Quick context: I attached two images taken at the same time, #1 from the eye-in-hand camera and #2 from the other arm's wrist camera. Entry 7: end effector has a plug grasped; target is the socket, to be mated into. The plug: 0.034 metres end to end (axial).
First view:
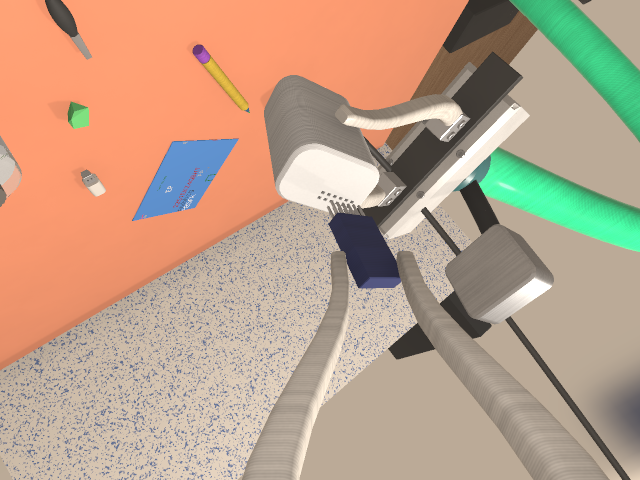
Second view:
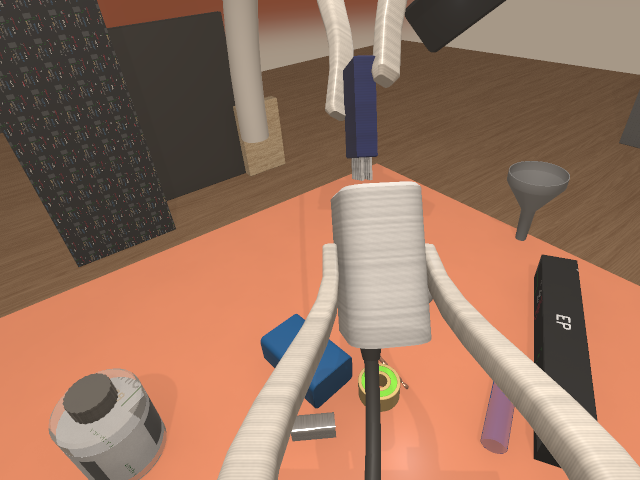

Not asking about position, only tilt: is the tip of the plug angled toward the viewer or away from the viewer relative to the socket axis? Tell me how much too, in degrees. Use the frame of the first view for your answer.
8.8° toward
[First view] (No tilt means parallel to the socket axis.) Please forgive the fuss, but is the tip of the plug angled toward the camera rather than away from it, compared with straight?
Yes
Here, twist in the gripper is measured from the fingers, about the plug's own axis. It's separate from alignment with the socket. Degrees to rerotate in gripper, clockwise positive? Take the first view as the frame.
-31.1°
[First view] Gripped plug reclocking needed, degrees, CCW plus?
+31.1°
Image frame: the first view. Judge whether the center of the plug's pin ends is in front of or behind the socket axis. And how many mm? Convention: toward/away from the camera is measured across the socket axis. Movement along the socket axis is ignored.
2 mm behind
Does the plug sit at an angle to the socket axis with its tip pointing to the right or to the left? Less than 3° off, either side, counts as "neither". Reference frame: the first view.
Left
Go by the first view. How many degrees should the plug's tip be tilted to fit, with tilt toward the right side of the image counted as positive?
7.9°
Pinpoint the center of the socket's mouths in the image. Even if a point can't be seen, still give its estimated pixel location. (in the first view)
(335, 200)
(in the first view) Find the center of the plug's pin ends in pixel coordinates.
(343, 206)
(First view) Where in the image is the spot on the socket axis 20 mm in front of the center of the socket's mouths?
(347, 240)
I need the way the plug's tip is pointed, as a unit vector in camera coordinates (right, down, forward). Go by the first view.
[-0.34, -0.78, 0.53]
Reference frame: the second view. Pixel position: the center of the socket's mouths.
(360, 188)
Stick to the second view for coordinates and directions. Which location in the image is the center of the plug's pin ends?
(361, 179)
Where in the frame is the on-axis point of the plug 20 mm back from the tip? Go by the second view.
(359, 111)
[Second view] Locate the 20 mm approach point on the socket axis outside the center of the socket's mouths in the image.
(355, 125)
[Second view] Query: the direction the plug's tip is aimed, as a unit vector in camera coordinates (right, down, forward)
[0.05, 0.98, 0.19]
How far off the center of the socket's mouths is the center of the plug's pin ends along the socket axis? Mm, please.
2 mm
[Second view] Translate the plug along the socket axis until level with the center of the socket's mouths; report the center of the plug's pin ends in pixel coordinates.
(362, 187)
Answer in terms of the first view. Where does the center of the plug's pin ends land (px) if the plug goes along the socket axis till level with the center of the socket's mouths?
(342, 201)
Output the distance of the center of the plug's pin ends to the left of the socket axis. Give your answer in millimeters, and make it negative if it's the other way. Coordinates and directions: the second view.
-1
